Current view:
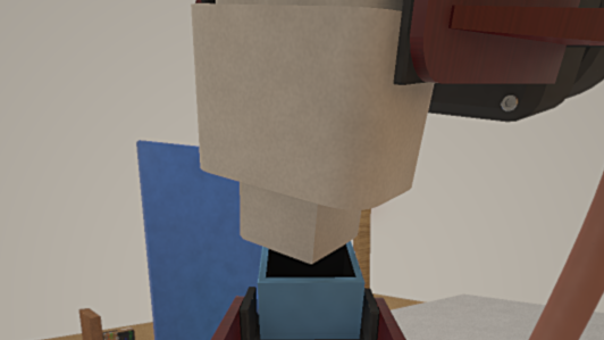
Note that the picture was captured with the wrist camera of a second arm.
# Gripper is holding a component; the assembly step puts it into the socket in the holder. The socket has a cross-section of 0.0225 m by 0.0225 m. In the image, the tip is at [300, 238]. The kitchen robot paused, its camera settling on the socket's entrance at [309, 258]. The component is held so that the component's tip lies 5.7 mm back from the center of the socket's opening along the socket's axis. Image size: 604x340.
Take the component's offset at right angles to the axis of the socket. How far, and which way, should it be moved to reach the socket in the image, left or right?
2 mm right
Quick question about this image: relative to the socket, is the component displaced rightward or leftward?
It's displaced leftward.
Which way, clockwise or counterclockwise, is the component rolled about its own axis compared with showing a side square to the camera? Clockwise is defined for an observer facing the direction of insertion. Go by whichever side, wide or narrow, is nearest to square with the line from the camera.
clockwise
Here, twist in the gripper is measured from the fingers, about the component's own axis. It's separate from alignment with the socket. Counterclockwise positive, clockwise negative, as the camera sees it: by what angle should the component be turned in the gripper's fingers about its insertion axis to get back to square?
-7°
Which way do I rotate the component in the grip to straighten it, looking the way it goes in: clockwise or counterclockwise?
clockwise
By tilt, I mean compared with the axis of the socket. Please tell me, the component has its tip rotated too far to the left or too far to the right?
Too far to the left.
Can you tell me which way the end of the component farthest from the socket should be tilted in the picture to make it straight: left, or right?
Left
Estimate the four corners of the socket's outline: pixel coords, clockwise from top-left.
[269, 241], [345, 241], [356, 277], [265, 278]
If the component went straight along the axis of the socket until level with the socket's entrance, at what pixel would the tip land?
[300, 258]
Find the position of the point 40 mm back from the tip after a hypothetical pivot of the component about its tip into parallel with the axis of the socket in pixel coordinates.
[301, 60]
